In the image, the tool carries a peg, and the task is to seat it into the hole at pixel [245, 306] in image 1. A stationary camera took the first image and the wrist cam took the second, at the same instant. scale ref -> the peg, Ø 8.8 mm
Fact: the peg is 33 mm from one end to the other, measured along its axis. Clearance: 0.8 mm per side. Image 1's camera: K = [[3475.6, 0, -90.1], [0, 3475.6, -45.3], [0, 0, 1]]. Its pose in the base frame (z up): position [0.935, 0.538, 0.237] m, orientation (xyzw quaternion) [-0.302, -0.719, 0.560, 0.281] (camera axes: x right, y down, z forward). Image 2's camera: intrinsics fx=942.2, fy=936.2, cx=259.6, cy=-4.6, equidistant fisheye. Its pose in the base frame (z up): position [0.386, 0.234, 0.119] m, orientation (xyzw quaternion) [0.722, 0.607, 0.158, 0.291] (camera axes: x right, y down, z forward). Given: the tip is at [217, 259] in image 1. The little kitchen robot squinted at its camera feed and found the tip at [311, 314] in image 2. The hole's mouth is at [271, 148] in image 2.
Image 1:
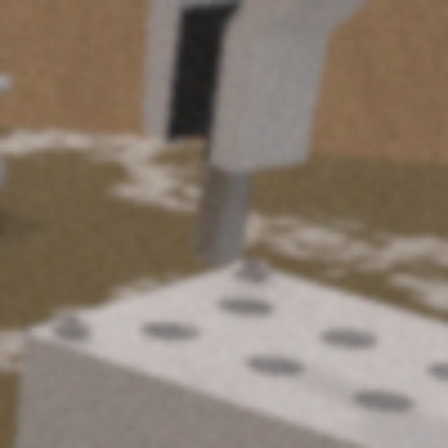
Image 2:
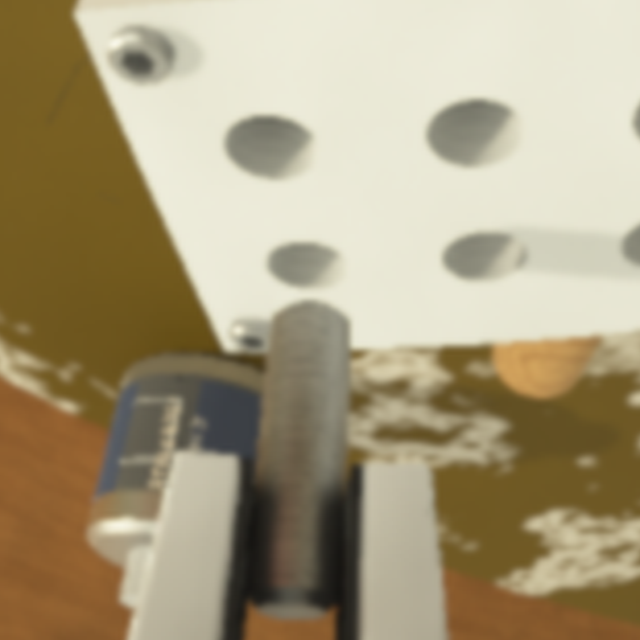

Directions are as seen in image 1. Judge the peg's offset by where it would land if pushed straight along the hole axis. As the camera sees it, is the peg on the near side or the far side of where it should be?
the near side
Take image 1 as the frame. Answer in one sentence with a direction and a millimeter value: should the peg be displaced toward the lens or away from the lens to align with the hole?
It should be displaced 13 mm away from the lens.
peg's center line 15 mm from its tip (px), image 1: [227, 175]
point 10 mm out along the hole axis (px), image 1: [250, 251]
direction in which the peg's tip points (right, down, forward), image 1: [-0.09, 0.96, 0.25]
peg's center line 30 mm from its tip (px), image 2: [294, 578]
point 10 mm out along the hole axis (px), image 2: [259, 221]
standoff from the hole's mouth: 1.2 cm
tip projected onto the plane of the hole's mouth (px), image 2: [320, 228]
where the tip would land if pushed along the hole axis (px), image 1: [211, 327]
